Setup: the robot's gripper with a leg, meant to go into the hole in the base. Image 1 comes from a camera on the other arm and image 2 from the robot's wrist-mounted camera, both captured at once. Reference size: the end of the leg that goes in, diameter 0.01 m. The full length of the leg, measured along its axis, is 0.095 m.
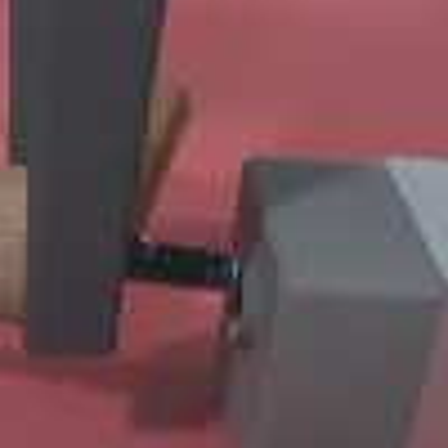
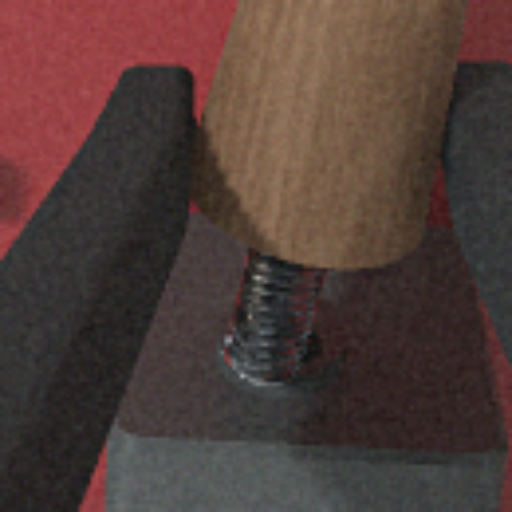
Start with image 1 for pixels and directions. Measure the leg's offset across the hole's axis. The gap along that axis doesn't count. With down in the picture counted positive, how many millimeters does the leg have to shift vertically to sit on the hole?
4.6 mm

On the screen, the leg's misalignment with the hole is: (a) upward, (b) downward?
(a) upward

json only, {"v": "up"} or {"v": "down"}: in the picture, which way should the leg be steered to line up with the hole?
{"v": "down"}

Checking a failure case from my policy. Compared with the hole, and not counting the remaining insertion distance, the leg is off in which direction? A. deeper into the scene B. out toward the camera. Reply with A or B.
B

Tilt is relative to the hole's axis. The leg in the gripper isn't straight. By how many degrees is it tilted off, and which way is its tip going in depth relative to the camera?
8°, tip toward the camera

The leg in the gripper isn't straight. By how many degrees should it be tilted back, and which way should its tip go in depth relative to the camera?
8°, tip away from the camera

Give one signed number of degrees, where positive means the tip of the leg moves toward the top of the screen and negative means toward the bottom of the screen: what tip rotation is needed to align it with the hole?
5
